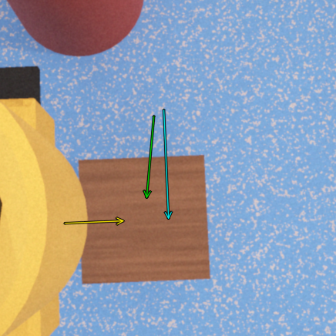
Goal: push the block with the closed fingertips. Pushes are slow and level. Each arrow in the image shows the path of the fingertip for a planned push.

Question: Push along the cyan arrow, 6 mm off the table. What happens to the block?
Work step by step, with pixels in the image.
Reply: The push goes from (163, 109) to (168, 218).
In the image, it goes mostly down.
The center of mass is at (144, 219).
The push's line passes right of the center of mass.
Pushing down, right of the center of mass, turns it clockwise.
Answer: It slides, and turns clockwise by about 25° (seen from above).
